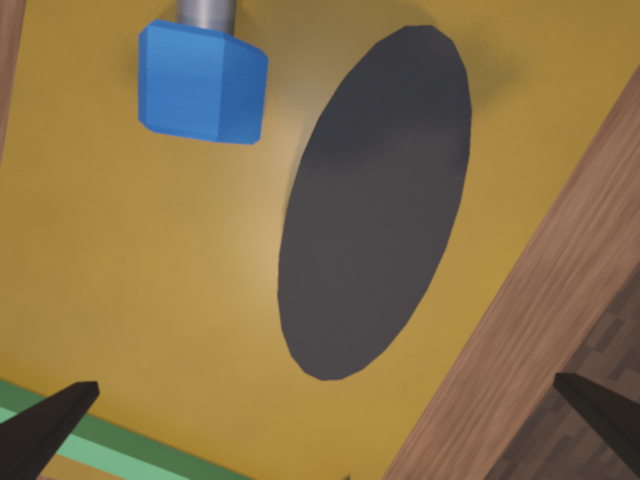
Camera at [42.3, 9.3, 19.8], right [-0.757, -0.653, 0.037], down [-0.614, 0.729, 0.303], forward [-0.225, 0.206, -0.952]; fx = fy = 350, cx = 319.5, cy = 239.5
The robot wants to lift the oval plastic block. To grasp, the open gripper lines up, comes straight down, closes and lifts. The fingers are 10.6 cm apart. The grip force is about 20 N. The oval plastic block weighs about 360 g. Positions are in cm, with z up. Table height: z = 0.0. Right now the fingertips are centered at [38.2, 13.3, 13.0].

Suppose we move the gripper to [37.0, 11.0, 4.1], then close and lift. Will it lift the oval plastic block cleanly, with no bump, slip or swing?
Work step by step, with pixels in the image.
Open fingertips: [258, 234] and [481, 233]
Their height above the table: 4.1 cm
Way in: clear.
Between the pads: nothing. They close 0.5 cm short of it.
Answer: No
